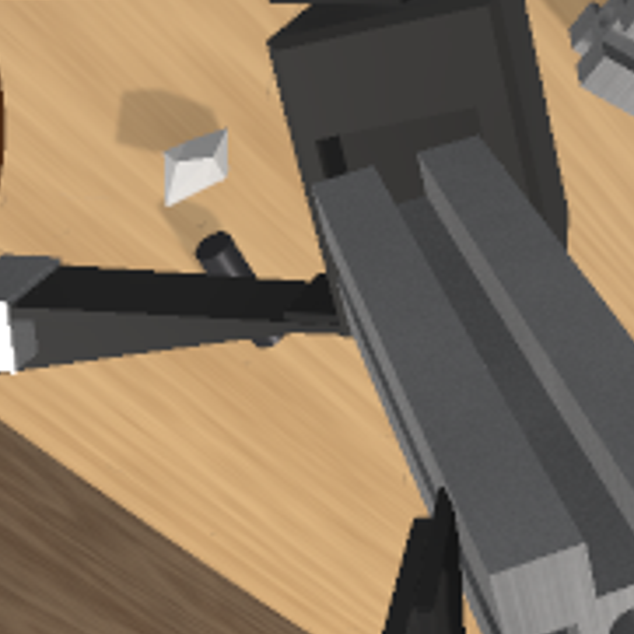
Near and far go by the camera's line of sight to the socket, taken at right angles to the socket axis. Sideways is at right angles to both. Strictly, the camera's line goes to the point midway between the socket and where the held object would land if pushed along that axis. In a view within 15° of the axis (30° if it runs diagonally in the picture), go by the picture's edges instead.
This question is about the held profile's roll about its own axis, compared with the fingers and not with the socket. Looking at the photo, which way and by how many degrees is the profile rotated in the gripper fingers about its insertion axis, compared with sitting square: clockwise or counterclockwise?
counterclockwise, 8°
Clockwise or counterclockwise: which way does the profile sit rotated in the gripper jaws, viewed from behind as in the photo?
Counterclockwise
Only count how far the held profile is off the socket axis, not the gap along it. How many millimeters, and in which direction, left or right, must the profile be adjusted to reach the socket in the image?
2.2 mm, left
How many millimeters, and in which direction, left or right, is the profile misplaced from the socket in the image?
2.2 mm, right
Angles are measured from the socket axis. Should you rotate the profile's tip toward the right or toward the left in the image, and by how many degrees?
Toward the right, 22°
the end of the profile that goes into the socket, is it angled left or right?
left
